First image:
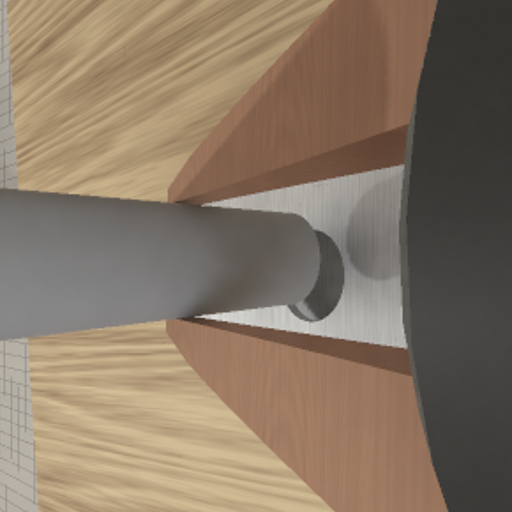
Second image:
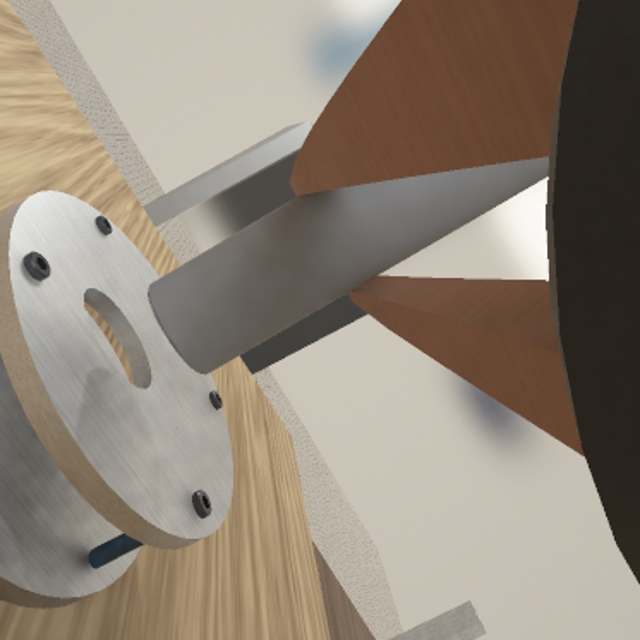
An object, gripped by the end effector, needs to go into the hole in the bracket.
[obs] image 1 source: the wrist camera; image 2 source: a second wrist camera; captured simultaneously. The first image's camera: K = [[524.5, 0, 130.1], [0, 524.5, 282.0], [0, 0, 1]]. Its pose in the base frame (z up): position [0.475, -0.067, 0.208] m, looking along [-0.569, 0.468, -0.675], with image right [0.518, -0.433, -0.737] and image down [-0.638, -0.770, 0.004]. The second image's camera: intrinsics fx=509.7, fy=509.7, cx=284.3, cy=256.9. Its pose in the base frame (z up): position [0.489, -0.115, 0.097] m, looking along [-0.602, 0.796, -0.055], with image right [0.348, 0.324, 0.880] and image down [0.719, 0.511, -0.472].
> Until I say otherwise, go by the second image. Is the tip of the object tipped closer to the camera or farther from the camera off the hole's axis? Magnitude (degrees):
0 degrees
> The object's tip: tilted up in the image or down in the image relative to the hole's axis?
down
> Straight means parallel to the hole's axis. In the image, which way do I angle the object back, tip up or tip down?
Tip up
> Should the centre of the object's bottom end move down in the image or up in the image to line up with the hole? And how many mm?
up, 5.6 mm
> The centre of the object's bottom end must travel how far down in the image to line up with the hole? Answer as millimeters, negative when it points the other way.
-5.6
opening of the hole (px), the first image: (310, 275)
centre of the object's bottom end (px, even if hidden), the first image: (290, 258)
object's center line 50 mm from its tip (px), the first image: (187, 260)
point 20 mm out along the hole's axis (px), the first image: (278, 275)
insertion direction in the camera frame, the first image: [0.74, 0.00, 0.68]
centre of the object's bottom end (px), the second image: (176, 331)
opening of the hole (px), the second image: (119, 338)
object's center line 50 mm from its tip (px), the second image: (333, 238)
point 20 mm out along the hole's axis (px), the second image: (182, 304)
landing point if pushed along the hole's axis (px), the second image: (128, 356)
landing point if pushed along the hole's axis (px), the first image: (314, 259)
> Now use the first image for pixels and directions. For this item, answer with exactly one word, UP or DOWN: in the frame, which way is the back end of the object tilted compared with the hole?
DOWN
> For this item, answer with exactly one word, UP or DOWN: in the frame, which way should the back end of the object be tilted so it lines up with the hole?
UP
